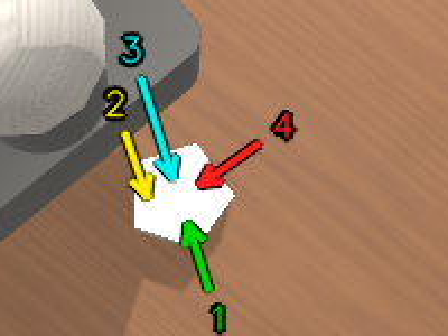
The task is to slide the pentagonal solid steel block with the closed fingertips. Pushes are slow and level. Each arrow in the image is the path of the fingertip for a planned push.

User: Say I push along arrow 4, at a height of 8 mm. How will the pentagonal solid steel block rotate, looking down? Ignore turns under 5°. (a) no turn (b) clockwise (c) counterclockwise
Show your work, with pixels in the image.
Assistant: The push goes from (257, 144) to (200, 184).
In the image, it goes mostly left.
The center of mass is at (179, 197).
The push's line passes through the center of mass.
Pushing left, through the center of mass, slides it with almost no turn.
Answer: a
